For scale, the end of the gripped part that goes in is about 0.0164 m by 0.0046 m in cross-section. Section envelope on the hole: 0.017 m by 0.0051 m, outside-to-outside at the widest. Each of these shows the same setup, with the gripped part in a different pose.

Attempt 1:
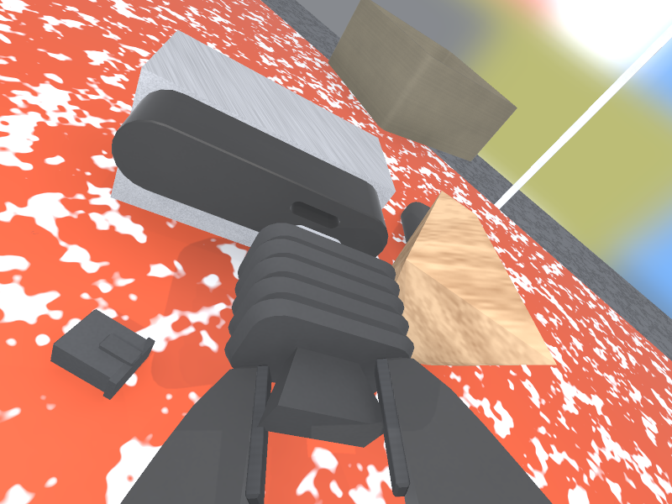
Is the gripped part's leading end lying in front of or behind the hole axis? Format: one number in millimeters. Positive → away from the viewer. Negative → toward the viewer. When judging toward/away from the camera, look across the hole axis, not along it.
0
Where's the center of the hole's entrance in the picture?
(315, 215)
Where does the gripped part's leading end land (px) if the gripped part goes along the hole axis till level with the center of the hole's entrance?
(315, 215)
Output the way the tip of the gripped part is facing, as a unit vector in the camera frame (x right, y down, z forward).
[-0.07, -0.67, 0.74]

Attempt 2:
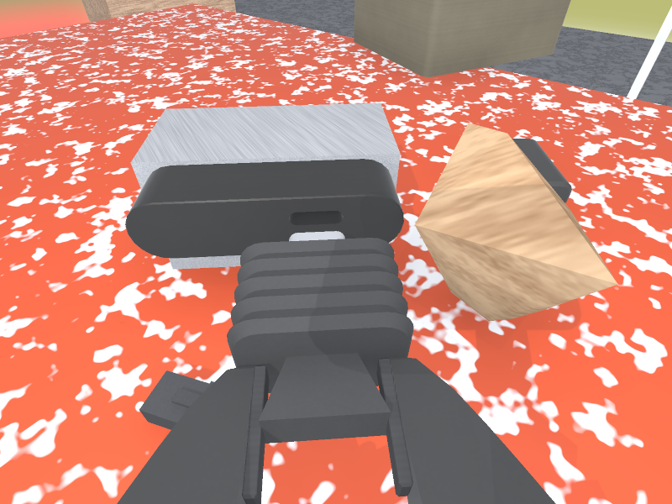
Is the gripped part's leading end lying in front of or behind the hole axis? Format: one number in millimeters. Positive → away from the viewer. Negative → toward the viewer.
0
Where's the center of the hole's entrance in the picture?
(316, 218)
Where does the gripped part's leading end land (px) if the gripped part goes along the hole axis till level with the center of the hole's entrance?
(316, 218)
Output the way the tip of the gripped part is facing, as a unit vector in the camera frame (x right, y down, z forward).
[-0.07, -0.67, 0.74]

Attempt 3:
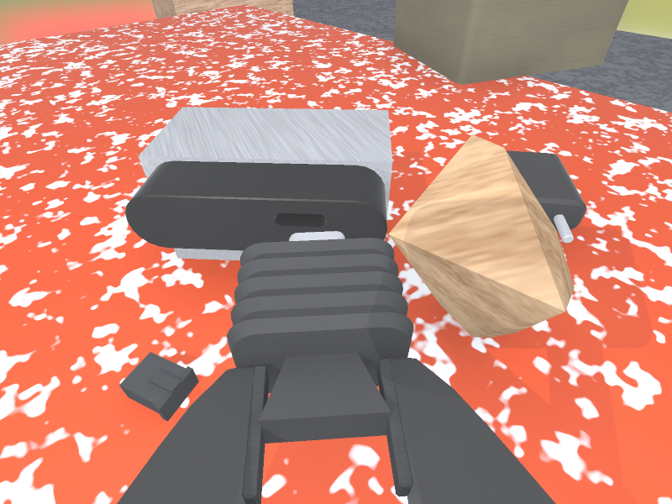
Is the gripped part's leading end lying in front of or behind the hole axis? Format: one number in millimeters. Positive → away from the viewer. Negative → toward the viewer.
-4
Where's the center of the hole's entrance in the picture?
(300, 220)
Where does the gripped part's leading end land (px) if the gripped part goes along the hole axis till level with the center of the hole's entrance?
(320, 214)
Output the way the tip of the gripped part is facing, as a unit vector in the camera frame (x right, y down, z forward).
[-0.07, -0.67, 0.74]

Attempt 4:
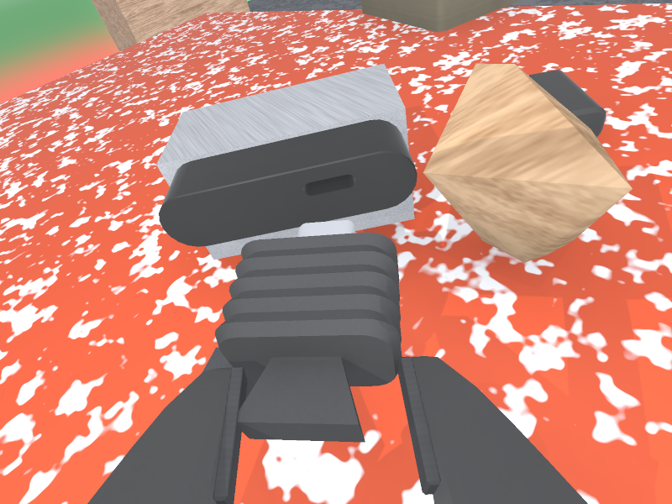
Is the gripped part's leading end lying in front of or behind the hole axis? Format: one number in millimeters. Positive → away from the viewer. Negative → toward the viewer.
1
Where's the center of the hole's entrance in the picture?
(329, 185)
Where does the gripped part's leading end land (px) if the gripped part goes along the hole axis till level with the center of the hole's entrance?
(323, 188)
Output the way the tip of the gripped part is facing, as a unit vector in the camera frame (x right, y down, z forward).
[0.08, -0.74, 0.67]

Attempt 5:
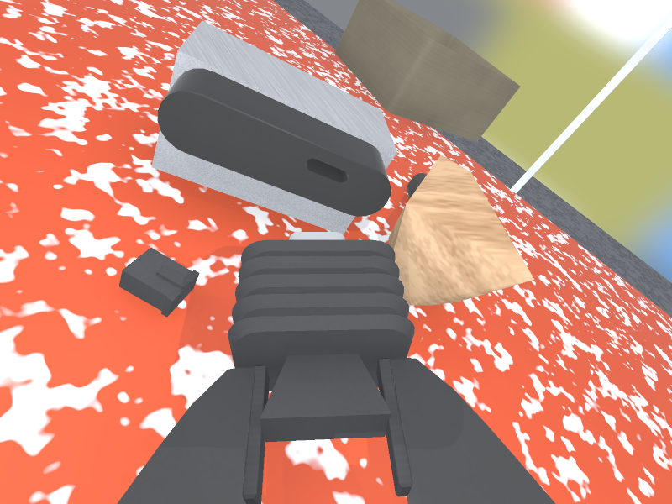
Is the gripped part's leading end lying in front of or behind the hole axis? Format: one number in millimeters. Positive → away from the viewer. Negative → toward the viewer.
0
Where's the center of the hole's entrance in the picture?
(327, 170)
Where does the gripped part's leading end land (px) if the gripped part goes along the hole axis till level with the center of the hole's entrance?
(314, 170)
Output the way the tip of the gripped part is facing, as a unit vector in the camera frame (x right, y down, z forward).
[-0.07, -0.67, 0.74]

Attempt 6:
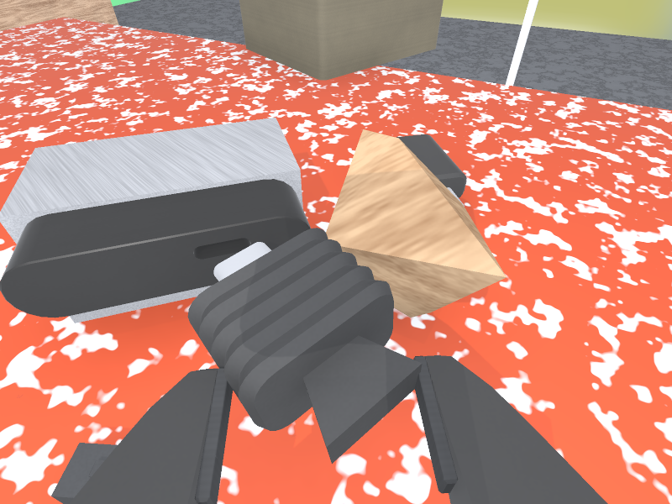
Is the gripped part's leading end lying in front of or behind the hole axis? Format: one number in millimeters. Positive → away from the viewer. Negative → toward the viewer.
-4
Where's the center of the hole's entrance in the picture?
(222, 248)
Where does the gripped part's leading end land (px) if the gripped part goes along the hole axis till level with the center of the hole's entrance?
(235, 235)
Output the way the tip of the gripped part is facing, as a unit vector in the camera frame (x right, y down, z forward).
[-0.62, -0.53, 0.58]

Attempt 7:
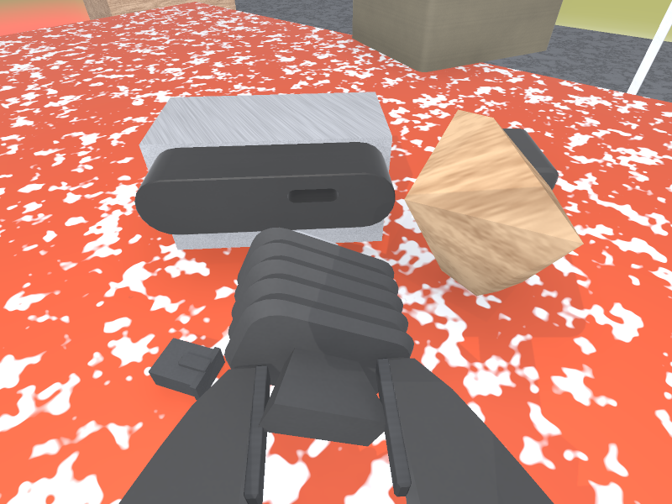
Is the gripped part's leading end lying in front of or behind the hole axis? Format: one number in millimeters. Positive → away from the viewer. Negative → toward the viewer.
2
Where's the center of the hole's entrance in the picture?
(313, 195)
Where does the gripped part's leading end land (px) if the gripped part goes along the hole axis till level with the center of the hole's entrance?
(313, 201)
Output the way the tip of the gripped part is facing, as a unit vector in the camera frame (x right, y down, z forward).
[-0.08, -0.64, 0.77]

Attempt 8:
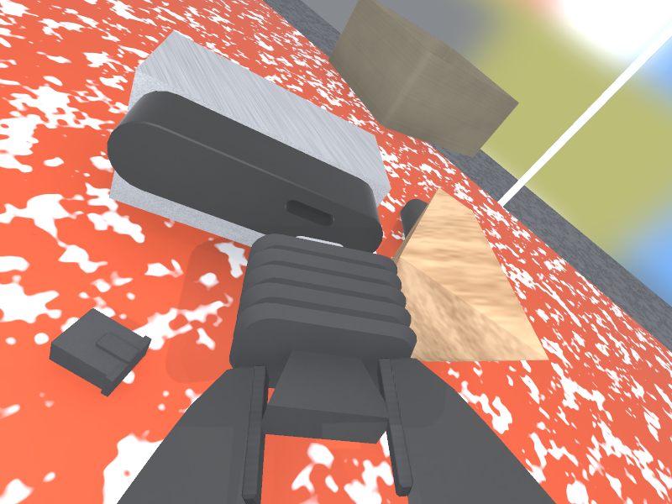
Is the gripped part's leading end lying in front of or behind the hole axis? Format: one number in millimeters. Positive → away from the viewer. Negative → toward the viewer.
3
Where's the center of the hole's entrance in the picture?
(309, 213)
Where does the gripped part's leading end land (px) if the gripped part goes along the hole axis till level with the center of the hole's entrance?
(317, 220)
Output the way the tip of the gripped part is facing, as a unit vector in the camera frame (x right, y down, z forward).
[-0.06, -0.62, 0.79]
